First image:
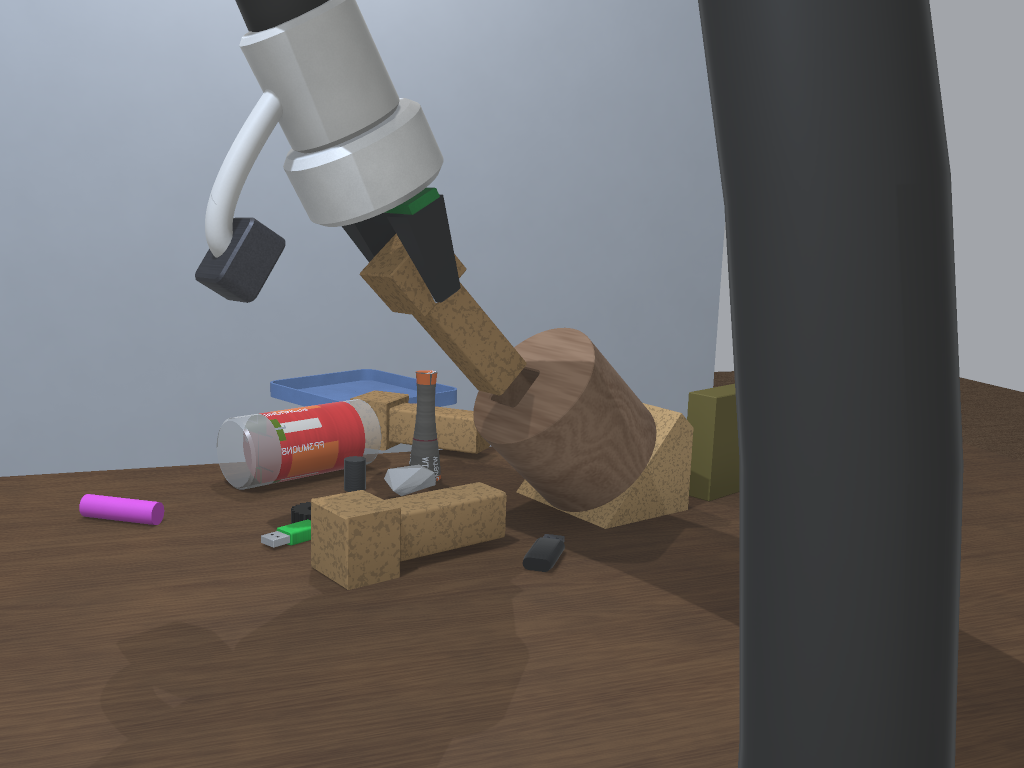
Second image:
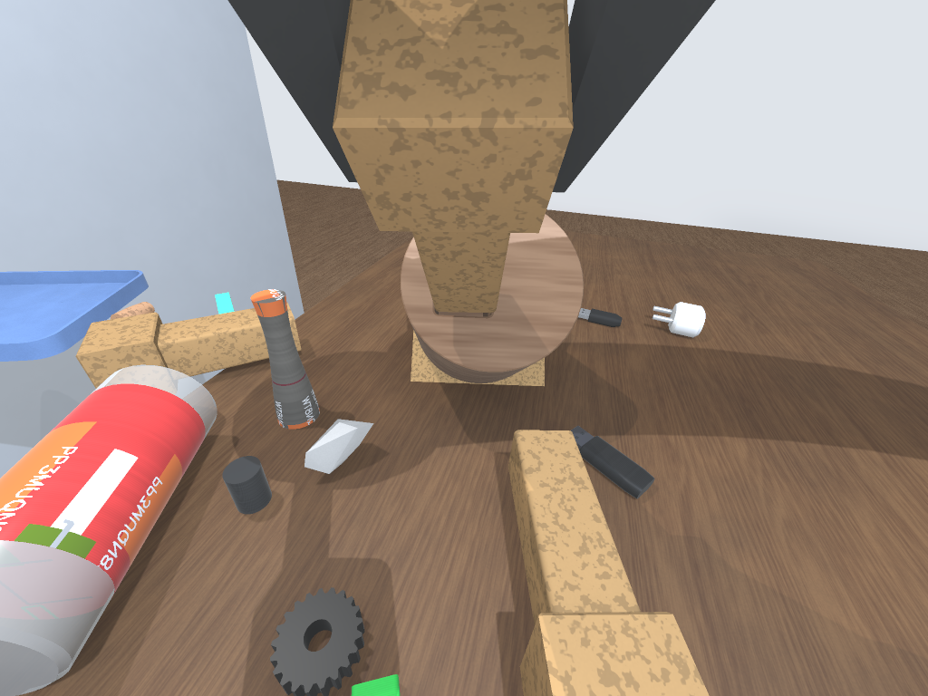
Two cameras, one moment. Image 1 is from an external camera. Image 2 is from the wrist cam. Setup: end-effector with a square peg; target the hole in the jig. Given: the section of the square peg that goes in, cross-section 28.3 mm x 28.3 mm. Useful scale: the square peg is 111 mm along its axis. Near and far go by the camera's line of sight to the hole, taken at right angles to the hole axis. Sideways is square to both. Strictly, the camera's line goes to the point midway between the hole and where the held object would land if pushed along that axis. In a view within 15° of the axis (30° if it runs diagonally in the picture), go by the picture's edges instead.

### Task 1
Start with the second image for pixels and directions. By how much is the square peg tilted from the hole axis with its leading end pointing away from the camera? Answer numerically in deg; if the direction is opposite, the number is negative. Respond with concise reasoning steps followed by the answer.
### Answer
If it were straight, the square peg would be seen about 20° from end-on
It's seen about 23° from end-on
Its back end leans 23 - 20 = 3° away from the camera, so its leading end points toward the camera
Answer: -3
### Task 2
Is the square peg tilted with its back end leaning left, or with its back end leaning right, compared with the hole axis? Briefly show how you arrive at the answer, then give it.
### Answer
Leading end at [466, 283]
50 mm back along its center line: [463, 223]
If it were straight, that would be at [473, 233]
The difference has a component of 10.9 px left
At about 3.0 px/mm, that's 10.9 / 3.0 = 3.6 mm
Its back end leans asin(3.6 / 50) = 4° that way, so its leading end points right
Answer: Left
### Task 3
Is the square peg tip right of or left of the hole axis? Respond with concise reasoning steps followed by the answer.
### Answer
Leading end at [466, 283], hole at [464, 287]
Gap along the axis ≈ 12.3 mm
Pushed straight in, it lands at [465, 291]
Its miss has a component of 1.5 px right
Scale that way ≈ 2.0 px/mm
Offset = 1.5 / 2.0 = 0.8 mm
Answer: Right
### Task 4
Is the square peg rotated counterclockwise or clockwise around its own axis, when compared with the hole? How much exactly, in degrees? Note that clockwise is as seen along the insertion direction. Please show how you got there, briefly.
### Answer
Across its leading end, its midline runs from [436, 282] to [496, 284]
Matched to the hole, that would run from [436, 282] to [496, 284]
So it's rolled about 0°
Answer: 0°
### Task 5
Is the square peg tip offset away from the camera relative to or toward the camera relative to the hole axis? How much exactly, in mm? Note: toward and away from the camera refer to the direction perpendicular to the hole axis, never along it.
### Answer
Toward, 2.1 mm
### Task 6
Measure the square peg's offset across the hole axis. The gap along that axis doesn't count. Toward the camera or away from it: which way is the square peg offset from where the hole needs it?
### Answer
Toward
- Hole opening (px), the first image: [514, 385]
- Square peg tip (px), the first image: [502, 376]
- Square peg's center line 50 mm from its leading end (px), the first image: [456, 322]
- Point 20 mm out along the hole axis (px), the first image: [496, 366]
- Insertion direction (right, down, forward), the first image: [0.56, 0.60, 0.57]
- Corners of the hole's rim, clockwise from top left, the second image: [436, 259], [493, 262], [492, 316], [434, 314]
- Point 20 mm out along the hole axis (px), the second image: [466, 273]
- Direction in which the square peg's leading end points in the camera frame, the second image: [0.03, 0.24, 0.97]
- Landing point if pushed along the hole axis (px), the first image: [512, 388]
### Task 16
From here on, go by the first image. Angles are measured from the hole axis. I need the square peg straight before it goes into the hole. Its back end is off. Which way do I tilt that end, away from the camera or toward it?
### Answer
Toward the camera.
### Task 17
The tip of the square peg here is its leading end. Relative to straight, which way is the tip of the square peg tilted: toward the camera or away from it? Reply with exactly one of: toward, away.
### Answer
toward
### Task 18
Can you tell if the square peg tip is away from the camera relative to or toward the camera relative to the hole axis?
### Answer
Toward
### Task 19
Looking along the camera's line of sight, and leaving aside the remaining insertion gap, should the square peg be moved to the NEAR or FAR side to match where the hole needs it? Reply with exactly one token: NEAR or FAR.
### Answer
FAR
